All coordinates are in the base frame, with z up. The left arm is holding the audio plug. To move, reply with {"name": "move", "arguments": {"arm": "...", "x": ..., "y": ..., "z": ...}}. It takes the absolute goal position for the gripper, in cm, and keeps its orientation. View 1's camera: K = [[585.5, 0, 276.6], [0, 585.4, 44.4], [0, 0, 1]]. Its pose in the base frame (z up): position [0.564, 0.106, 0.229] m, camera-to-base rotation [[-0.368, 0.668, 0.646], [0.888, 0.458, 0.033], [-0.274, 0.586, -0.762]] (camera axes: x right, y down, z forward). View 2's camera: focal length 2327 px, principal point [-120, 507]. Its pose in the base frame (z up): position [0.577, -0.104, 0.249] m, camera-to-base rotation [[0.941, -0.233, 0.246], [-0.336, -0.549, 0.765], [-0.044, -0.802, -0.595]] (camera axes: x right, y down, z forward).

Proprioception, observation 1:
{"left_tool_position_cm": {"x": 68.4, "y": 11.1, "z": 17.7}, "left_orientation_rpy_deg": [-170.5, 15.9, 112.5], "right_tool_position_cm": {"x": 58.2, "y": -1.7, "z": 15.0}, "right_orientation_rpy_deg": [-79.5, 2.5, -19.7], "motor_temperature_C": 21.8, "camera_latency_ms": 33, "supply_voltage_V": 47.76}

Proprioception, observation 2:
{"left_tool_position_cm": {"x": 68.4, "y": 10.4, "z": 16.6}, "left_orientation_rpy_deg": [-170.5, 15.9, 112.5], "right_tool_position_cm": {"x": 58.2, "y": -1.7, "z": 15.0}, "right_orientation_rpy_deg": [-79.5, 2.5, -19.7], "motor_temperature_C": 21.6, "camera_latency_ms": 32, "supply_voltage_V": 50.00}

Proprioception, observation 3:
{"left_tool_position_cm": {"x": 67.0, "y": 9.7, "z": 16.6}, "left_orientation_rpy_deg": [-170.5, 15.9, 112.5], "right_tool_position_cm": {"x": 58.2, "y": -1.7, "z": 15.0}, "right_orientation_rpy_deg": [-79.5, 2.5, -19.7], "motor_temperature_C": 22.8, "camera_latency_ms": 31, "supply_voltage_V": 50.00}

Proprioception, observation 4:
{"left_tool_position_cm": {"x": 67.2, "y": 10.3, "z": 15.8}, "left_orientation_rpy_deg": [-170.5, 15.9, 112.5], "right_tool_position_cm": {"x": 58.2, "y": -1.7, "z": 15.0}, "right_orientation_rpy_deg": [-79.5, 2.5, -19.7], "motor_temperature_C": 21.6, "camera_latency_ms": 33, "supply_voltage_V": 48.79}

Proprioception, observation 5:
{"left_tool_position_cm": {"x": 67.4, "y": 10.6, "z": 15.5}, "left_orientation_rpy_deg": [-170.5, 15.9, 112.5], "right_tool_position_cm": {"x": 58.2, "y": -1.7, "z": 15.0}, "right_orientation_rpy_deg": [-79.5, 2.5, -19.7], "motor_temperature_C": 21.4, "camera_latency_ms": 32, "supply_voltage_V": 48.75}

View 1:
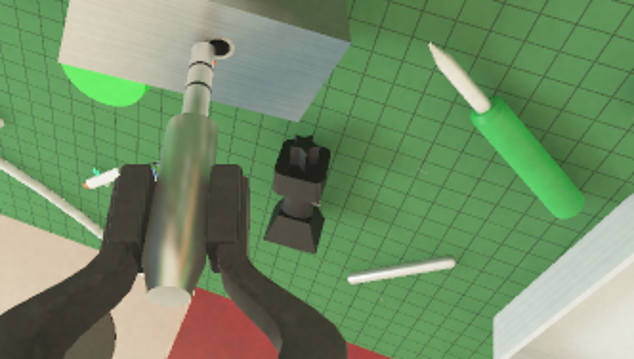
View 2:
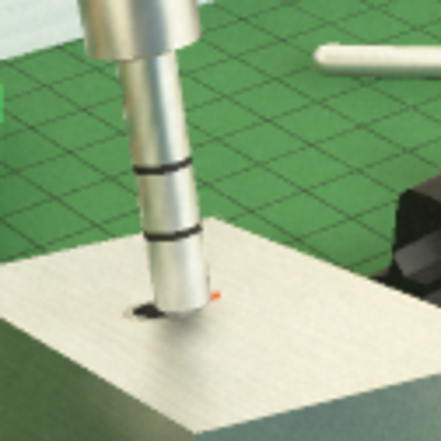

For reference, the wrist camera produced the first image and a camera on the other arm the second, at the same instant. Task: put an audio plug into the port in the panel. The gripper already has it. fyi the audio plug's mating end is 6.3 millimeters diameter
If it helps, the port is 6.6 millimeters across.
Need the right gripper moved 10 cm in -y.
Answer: {"name": "move", "arguments": {"arm": "right", "x": 58.2, "y": -11.7, "z": 15.0}}
